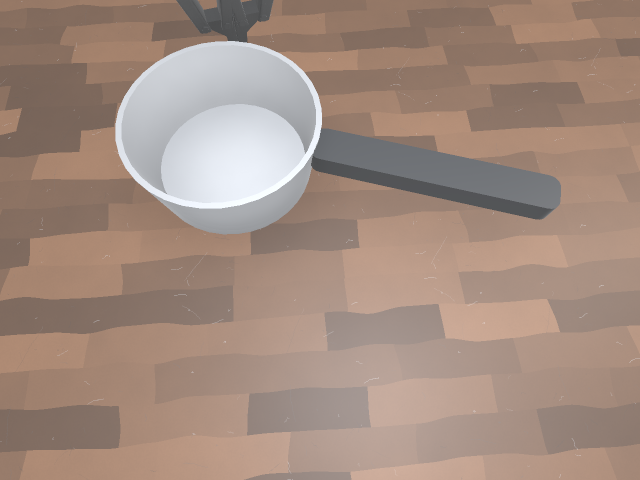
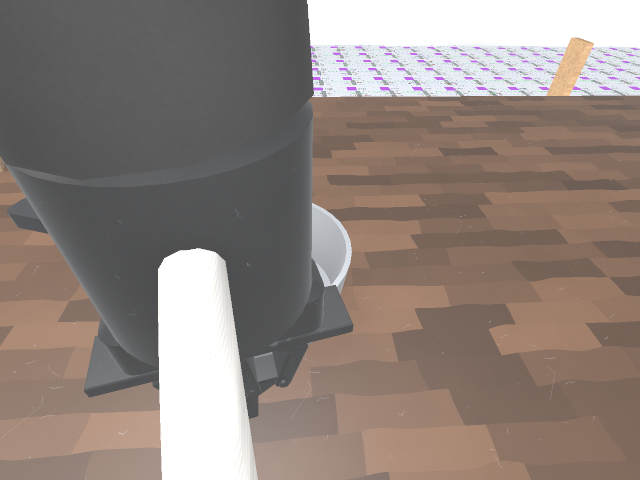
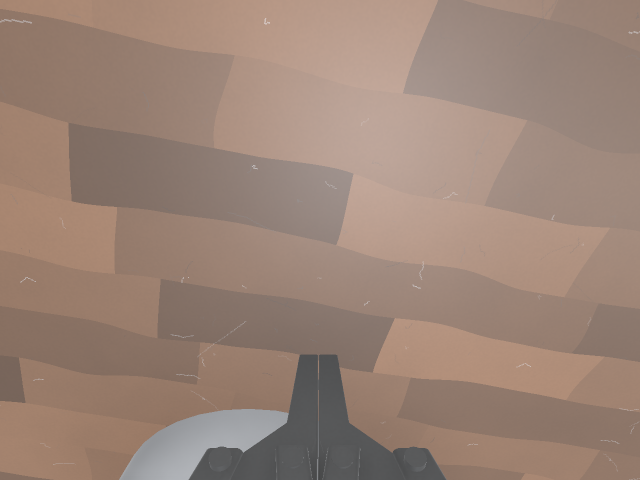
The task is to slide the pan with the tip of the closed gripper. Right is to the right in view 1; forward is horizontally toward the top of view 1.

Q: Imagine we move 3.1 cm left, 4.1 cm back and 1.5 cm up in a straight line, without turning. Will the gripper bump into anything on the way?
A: Yes
